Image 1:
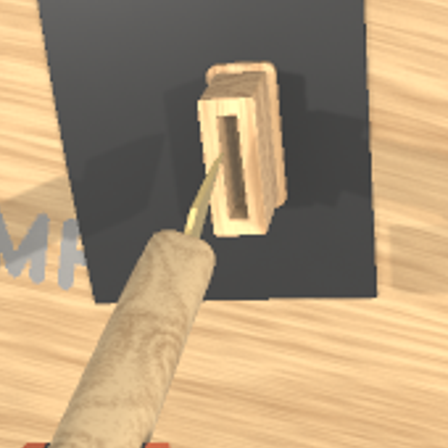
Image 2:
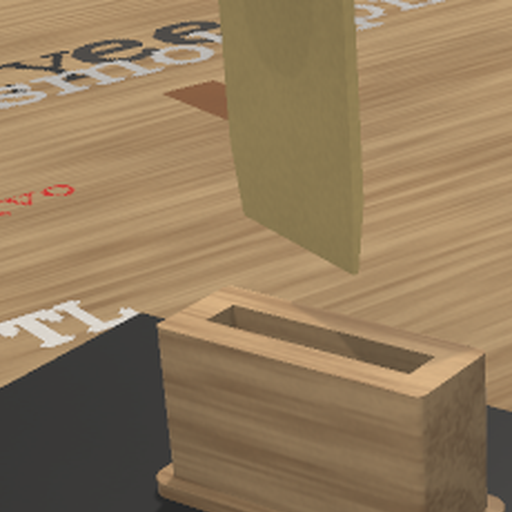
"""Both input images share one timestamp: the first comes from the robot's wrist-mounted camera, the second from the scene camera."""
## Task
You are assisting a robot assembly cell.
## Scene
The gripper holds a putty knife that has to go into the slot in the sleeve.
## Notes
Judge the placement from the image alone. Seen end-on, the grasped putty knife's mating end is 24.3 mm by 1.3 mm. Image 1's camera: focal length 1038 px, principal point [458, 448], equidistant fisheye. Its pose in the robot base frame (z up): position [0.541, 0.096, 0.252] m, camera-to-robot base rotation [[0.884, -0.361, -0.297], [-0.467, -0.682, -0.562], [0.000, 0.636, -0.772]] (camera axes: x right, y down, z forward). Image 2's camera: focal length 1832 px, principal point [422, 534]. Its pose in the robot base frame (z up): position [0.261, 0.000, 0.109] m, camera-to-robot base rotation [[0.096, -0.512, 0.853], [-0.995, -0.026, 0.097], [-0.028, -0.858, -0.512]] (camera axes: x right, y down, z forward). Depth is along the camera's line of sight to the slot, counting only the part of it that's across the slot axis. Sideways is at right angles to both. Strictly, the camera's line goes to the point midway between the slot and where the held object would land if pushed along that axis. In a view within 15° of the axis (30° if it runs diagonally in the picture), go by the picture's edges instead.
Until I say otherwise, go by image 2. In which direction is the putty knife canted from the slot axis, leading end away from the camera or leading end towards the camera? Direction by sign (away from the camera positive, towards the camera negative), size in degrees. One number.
0.0
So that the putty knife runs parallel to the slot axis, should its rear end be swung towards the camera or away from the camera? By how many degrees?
0.0°
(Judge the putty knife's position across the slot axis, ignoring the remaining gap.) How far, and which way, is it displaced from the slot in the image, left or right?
1.4 mm left
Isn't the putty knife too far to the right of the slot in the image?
No
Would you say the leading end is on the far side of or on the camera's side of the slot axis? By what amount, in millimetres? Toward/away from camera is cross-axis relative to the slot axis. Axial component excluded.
2.7 mm to the camera's side
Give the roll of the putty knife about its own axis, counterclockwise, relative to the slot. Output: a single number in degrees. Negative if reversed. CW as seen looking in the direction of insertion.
-21.3
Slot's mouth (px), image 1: [232, 168]
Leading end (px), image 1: [210, 193]
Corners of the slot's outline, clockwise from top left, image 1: [216, 115], [237, 114], [248, 219], [228, 220]
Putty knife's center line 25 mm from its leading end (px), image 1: [186, 244]
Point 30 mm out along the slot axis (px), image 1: [207, 225]
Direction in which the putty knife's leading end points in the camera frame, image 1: [0.00, -0.64, 0.77]
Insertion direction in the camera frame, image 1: [0.00, -0.64, 0.77]
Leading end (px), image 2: [298, 243]
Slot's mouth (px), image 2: [317, 338]
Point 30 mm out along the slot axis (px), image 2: [301, 72]
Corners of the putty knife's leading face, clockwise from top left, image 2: [245, 215], [250, 214], [357, 273], [351, 274]
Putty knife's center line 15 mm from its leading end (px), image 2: [289, 105]
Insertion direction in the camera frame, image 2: [0.03, 0.86, 0.51]
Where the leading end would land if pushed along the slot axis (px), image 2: [305, 349]
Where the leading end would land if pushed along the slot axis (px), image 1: [221, 171]
